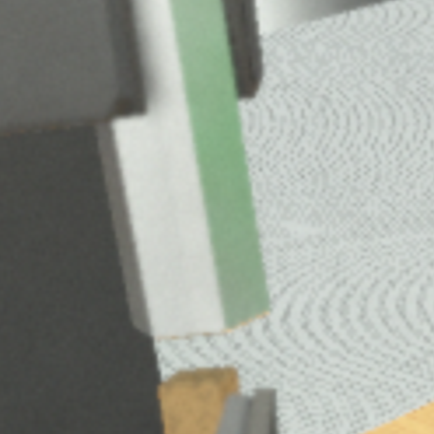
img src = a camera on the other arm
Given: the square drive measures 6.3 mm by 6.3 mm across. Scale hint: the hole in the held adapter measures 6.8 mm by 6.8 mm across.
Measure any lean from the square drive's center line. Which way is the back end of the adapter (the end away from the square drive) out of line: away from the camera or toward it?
Toward it

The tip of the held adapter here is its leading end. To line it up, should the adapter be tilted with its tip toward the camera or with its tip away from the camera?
Tilt it 3.3° with its tip toward the camera.

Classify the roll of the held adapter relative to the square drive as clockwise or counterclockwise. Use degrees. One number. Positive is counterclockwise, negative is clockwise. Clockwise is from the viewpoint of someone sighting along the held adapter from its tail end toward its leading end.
-24.3
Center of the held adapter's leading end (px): (202, 321)
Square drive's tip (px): (198, 374)
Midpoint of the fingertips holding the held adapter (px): (186, 8)
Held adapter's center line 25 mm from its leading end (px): (156, 58)
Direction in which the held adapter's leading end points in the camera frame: [0.13, 0.94, 0.31]
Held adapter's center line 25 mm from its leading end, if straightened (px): (165, 56)
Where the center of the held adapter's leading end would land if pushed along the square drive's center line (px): (209, 373)
